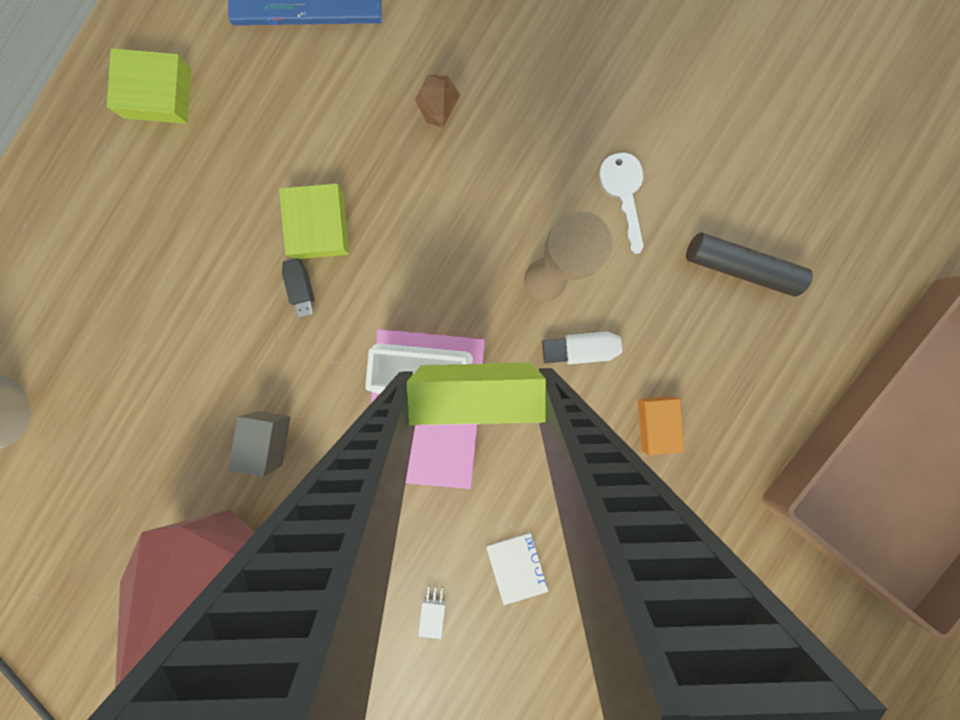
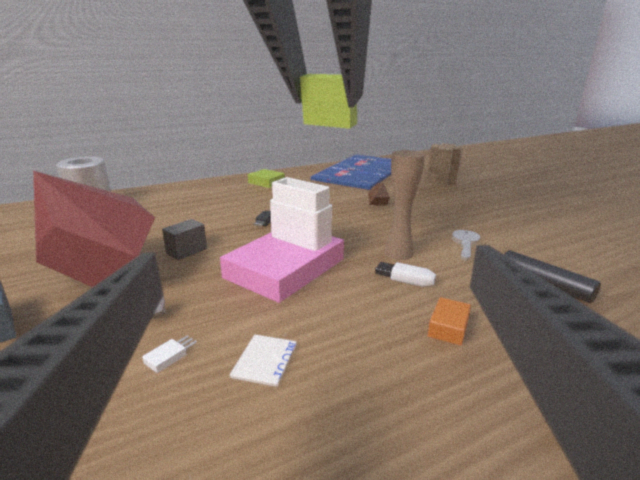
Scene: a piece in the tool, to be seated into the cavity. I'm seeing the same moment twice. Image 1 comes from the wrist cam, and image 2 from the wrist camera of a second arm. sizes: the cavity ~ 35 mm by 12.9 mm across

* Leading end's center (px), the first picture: (476, 380)
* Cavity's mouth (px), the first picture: (416, 373)
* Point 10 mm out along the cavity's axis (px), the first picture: (413, 374)
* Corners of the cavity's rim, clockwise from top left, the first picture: (373, 353), (462, 361), (459, 393), (370, 385)
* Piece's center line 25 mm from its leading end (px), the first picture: (476, 398)
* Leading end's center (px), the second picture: (330, 124)
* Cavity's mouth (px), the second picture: (300, 184)
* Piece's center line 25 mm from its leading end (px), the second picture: (328, 82)
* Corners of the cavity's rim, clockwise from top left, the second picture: (275, 182), (287, 178), (326, 187), (315, 191)
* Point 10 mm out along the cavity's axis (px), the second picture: (300, 170)
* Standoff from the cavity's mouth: 43.5 mm
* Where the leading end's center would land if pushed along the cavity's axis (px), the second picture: (329, 190)
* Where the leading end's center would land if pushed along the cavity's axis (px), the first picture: (475, 374)
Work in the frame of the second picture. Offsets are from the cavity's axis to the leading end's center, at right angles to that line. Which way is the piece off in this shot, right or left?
It's off to the right.
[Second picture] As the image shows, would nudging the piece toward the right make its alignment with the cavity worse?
Yes
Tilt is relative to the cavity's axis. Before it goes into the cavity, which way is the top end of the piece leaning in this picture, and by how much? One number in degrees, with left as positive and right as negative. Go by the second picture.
3.7°
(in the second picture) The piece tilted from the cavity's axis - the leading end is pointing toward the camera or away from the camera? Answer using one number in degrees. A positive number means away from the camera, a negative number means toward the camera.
5.8
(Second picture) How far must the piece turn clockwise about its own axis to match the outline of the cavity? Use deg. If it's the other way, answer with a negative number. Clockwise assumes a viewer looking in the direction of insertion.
6.7
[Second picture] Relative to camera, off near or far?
Near
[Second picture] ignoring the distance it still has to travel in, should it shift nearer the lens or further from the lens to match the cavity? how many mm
further from the lens, 12.4 mm
